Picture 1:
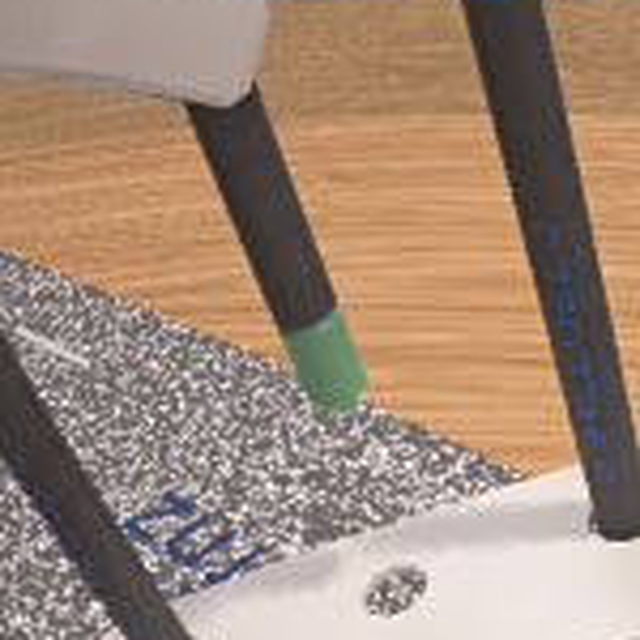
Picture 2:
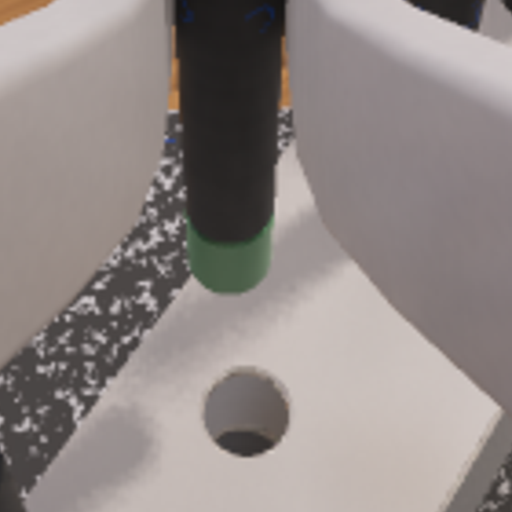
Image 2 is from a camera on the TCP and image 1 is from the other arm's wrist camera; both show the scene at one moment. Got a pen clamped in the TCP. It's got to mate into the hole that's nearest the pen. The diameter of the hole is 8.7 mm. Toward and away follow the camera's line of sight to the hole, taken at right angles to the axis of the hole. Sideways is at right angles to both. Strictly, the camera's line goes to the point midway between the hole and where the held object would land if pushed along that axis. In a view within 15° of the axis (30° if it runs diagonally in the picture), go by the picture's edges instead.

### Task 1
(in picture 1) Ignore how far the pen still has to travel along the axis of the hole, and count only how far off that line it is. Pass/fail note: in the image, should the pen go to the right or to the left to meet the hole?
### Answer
To the left

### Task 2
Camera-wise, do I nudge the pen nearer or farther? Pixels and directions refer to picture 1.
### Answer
nearer

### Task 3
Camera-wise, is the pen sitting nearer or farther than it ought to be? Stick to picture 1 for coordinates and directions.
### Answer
farther

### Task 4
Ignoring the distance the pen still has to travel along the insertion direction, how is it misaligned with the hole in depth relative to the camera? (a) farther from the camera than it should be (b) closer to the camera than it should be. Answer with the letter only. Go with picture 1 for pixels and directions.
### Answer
a
